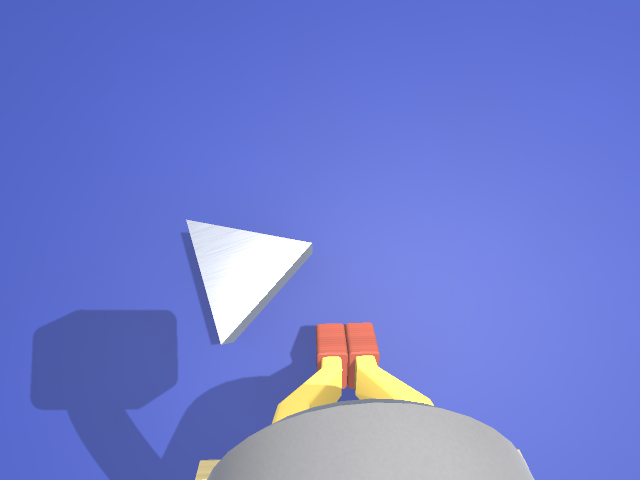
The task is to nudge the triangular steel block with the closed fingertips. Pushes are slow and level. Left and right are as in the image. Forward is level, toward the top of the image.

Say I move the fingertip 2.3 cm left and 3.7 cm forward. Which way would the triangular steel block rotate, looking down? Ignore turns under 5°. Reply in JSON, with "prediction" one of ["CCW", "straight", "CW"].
{"prediction": "CCW"}

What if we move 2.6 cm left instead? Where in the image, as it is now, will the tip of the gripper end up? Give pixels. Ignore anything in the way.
(281, 340)
